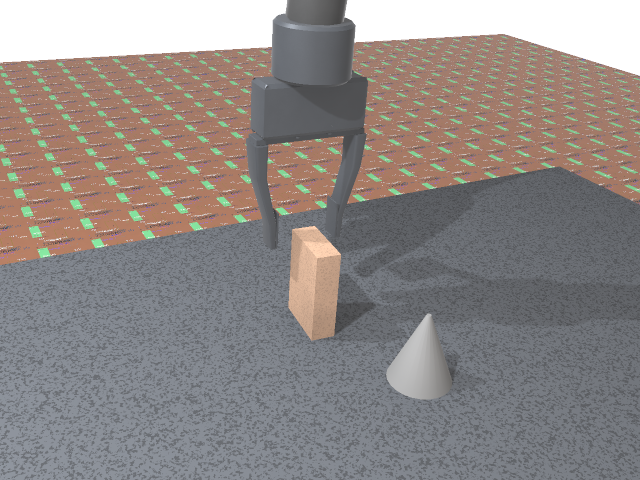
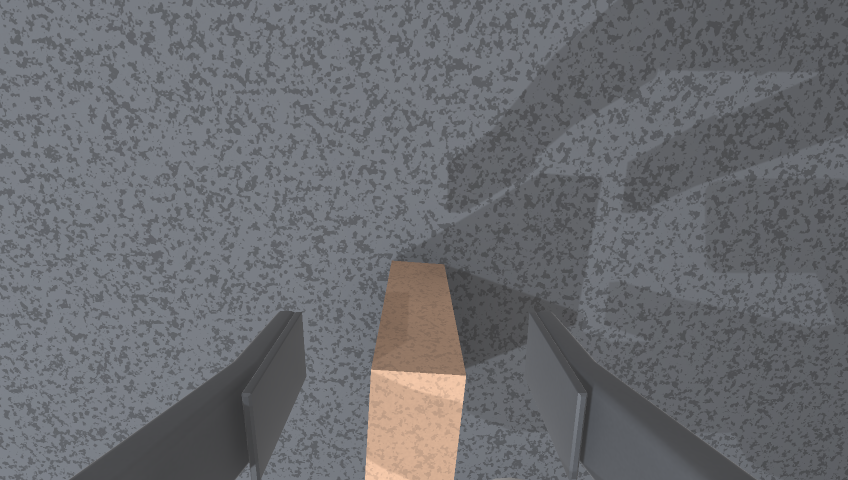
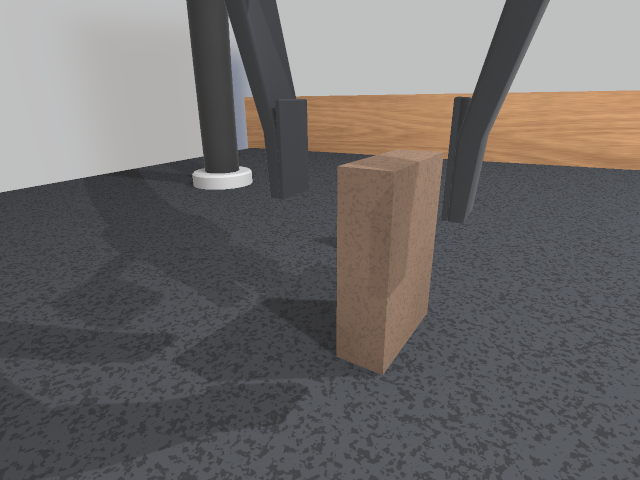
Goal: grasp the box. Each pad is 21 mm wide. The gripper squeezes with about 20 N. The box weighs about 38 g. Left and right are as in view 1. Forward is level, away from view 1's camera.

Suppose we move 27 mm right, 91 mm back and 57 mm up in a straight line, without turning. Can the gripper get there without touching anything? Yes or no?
Yes
